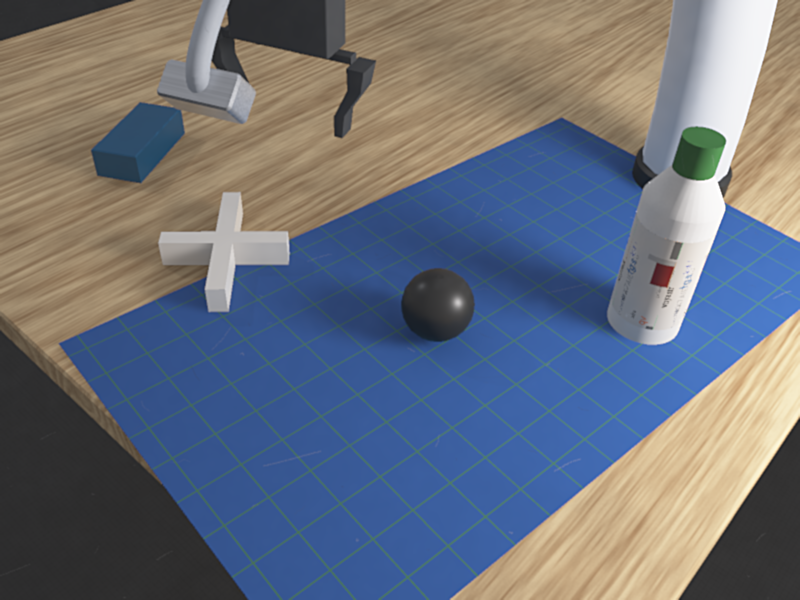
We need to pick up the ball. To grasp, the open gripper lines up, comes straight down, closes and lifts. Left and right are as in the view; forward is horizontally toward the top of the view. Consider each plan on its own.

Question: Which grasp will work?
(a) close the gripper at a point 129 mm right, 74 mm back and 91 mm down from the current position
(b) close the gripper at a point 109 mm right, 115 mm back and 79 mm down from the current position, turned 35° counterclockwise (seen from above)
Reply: (b)
